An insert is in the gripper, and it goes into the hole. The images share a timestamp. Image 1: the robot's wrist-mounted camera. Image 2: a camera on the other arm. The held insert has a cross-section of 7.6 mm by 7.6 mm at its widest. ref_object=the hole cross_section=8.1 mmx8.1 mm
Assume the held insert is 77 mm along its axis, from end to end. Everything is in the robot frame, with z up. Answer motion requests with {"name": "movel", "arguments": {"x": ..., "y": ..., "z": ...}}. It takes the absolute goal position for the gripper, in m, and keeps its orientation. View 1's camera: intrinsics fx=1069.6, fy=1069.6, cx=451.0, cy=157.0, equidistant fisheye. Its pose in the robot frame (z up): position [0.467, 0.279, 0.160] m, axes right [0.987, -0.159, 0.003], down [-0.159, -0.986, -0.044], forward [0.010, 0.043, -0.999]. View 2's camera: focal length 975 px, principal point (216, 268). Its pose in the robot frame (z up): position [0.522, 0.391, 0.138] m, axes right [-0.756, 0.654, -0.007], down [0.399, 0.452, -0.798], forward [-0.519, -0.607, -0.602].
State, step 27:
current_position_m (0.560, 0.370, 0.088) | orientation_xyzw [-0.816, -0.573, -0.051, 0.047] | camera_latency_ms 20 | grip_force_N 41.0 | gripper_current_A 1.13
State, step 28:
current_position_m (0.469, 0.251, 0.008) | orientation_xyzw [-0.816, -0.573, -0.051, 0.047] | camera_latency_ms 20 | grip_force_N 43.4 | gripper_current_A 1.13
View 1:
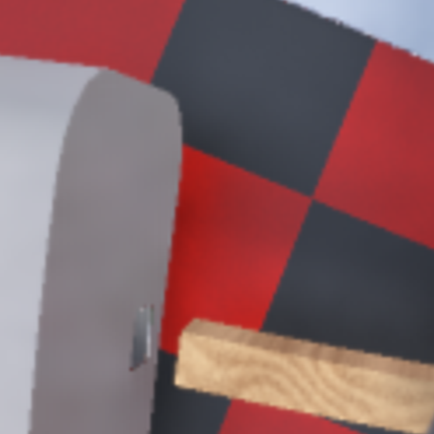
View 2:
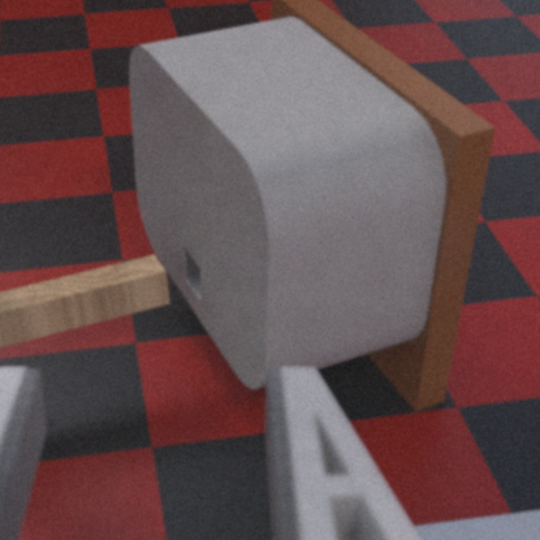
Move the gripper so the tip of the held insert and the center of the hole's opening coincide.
{"name": "movel", "arguments": {"x": 0.463, "y": 0.254, "z": 0.008}}
